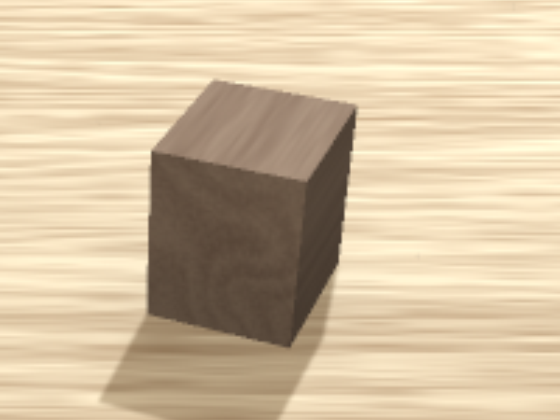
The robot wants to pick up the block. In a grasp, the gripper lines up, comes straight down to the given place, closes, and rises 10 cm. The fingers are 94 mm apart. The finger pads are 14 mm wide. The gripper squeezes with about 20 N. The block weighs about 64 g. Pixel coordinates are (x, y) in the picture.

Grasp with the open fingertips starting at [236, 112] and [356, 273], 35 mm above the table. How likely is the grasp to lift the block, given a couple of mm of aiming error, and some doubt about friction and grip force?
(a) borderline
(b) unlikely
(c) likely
a
